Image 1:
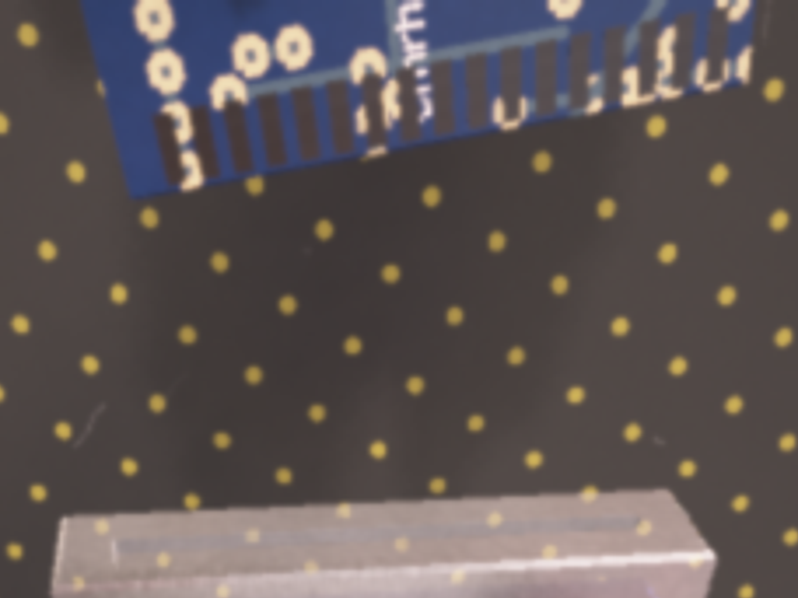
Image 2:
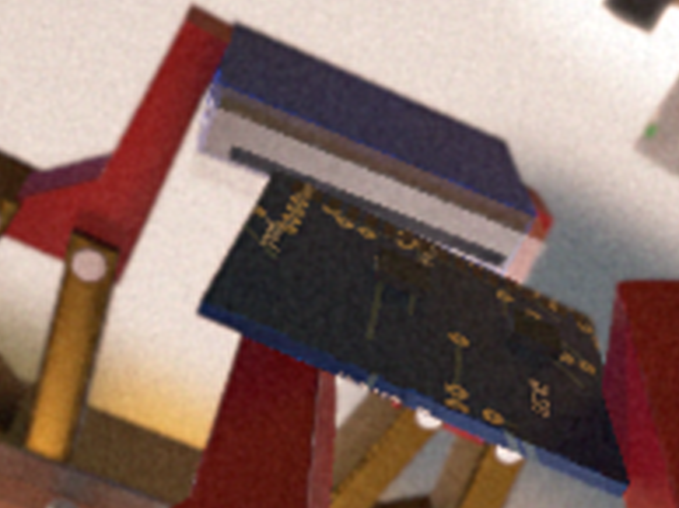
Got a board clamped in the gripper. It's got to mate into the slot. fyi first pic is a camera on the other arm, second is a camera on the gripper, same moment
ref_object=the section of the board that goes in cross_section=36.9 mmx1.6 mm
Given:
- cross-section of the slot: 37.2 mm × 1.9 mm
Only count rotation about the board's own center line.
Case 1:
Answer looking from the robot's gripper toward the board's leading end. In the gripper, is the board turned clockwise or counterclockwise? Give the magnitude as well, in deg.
Clockwise, 26.0°
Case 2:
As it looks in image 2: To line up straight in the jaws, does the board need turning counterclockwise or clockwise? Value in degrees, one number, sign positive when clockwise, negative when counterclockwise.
-26.0
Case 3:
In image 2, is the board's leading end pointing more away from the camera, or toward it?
Away
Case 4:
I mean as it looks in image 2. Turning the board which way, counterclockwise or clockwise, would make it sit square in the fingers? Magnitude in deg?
Counterclockwise, 26.0°
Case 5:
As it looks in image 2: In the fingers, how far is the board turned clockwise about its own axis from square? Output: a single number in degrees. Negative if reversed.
26.0
